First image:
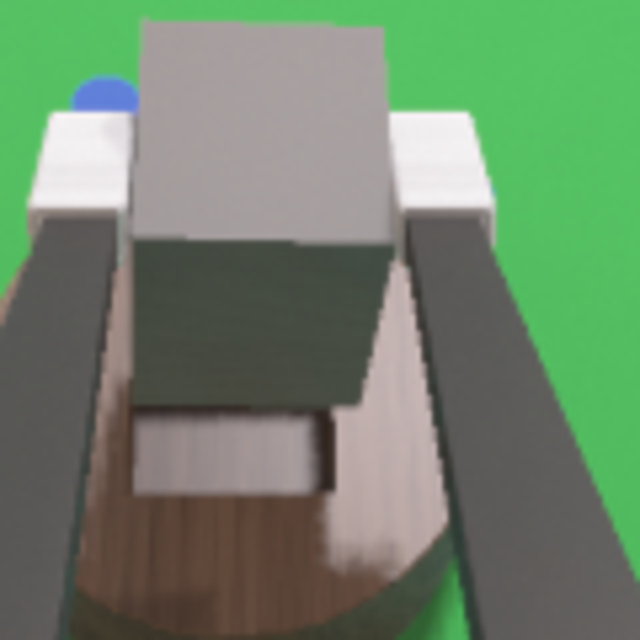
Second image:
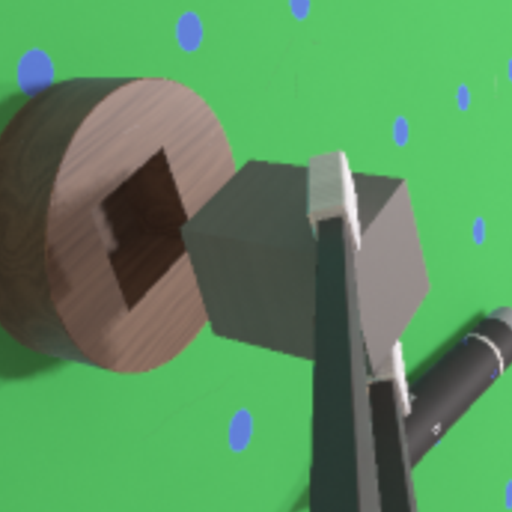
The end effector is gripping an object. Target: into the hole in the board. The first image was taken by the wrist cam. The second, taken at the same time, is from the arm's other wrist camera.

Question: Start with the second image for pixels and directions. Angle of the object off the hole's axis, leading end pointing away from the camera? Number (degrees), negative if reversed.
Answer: -1

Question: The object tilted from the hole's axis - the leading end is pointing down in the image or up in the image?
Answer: up

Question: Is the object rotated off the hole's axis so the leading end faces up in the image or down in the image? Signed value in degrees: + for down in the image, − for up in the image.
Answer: -3

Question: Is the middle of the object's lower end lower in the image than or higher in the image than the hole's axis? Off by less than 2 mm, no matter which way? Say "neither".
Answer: neither

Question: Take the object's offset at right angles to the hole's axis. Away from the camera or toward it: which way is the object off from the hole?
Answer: away
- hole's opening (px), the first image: (231, 391)
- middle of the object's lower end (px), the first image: (245, 300)
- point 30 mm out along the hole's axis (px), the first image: (229, 274)
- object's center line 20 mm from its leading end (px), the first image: (254, 213)
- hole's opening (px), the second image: (146, 226)
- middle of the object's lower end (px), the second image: (231, 244)
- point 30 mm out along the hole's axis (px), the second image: (253, 240)
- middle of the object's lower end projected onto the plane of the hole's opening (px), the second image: (149, 233)
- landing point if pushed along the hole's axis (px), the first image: (245, 391)
